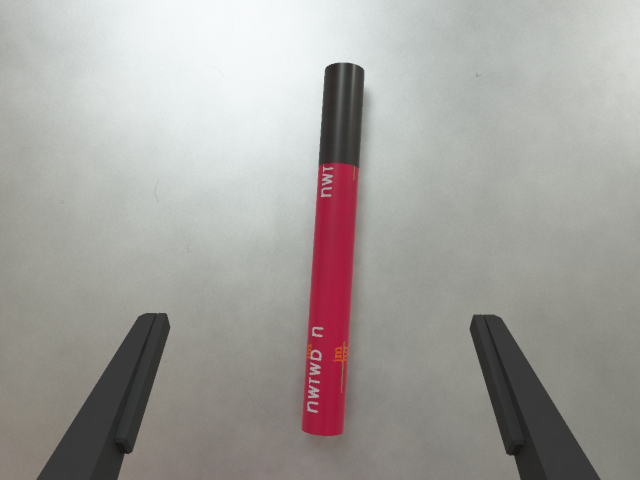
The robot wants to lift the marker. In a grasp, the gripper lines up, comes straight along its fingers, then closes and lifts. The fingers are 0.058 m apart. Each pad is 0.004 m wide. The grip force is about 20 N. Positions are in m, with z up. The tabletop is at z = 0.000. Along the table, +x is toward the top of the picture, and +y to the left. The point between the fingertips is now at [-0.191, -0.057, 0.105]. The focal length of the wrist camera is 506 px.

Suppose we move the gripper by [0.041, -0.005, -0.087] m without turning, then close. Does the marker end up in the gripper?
No

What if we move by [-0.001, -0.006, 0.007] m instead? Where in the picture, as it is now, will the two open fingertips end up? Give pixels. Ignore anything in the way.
[191, 328] and [515, 330]

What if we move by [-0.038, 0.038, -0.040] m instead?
[63, 458] and [284, 459]

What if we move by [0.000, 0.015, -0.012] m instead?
[114, 316] and [383, 317]

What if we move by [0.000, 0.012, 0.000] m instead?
[109, 319] and [410, 320]

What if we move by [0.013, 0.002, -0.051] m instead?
[214, 266] and [411, 267]

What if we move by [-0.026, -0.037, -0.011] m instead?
[357, 442] and [636, 443]
